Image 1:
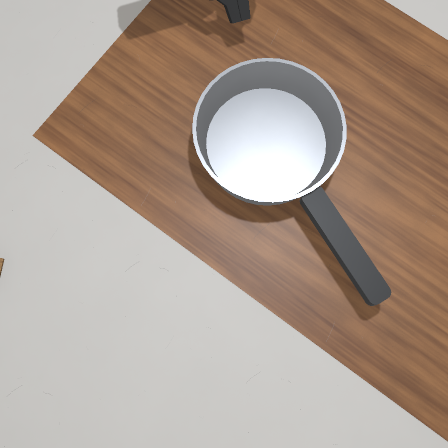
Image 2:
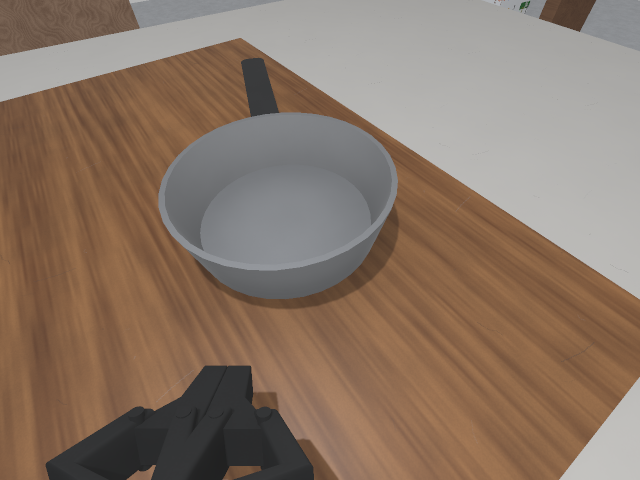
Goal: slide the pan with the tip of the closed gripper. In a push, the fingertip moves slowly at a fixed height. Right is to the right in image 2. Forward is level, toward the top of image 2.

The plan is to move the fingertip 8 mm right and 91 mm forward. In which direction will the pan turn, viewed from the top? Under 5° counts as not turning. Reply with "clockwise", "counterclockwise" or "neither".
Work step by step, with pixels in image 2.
The push goes from (229, 380) to (270, 215).
In image 2, it goes mostly up.
The center of mass is at (282, 197). Projected to the push's height, it's at (278, 175).
The push's line passes through the center of mass.
Pushing up, through the center of mass, slides it with almost no turn.
Answer: neither

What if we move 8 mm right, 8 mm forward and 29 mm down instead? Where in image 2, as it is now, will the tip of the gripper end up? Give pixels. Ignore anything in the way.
(261, 381)

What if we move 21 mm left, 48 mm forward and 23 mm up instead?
(188, 252)
